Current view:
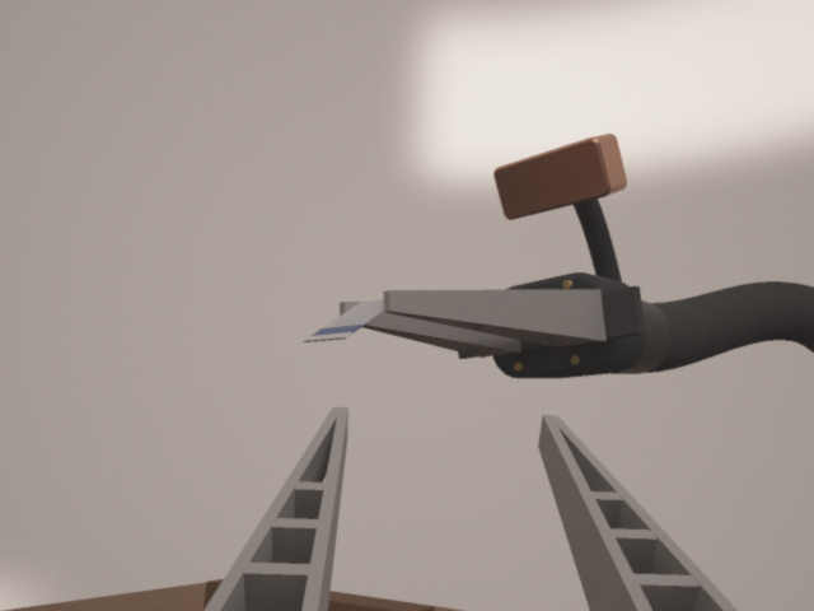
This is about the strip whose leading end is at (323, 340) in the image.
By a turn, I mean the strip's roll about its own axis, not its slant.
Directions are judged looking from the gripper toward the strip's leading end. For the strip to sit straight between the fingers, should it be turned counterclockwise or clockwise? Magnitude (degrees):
clockwise, 4.4°

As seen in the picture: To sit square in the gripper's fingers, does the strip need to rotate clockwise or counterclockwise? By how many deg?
counterclockwise, 4.4°

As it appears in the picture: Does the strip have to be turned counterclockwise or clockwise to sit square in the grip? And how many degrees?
counterclockwise, 4.4°
